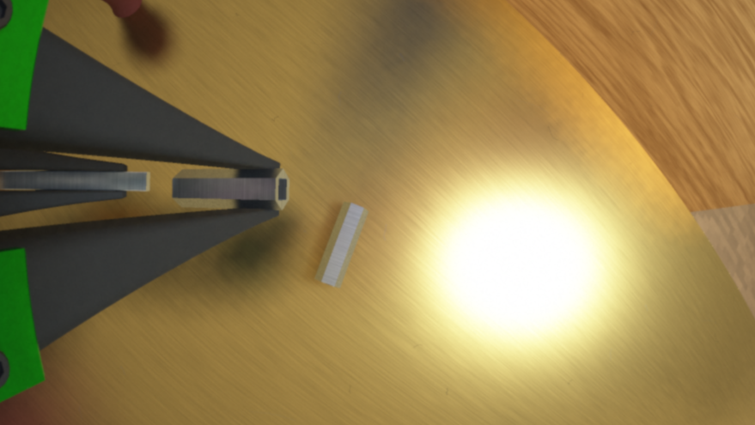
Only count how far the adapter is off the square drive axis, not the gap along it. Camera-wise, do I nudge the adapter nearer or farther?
nearer

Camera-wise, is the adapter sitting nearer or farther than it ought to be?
farther

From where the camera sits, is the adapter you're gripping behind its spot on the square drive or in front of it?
Behind

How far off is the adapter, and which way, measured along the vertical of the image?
2.0 mm toward the bottom

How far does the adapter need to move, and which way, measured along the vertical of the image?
2.0 mm toward the top

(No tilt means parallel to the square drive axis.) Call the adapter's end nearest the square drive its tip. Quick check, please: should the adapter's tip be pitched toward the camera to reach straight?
Yes

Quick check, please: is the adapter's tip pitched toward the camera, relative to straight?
No
